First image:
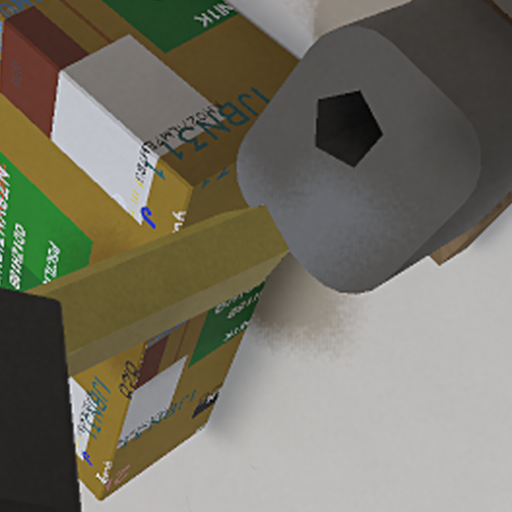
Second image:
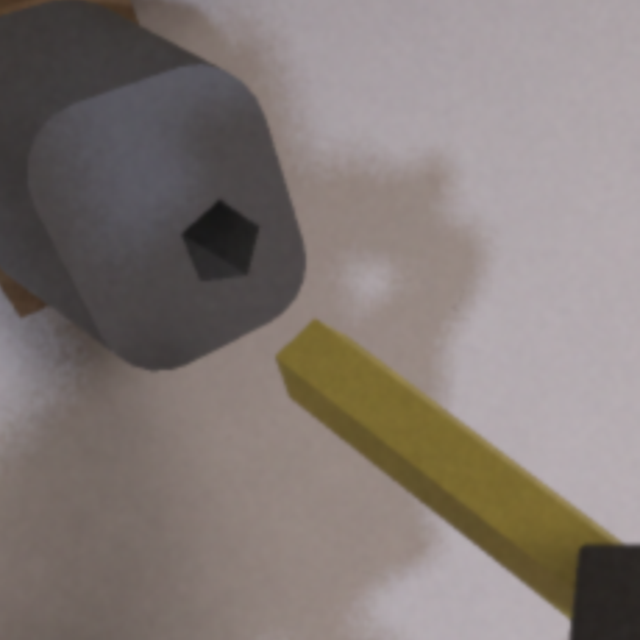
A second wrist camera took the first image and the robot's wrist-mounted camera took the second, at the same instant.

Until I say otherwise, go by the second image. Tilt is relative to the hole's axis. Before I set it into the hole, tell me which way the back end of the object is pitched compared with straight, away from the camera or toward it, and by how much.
Away from the camera by 5°
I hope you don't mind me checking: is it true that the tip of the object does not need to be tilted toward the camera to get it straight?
Yes
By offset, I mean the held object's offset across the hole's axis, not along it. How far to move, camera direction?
7.3 mm away from the camera.
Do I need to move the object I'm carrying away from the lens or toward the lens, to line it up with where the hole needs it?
I need to move it away from the lens.
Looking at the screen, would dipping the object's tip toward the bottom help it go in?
Yes
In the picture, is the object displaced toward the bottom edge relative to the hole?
Yes
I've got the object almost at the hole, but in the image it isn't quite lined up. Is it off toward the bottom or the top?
bottom
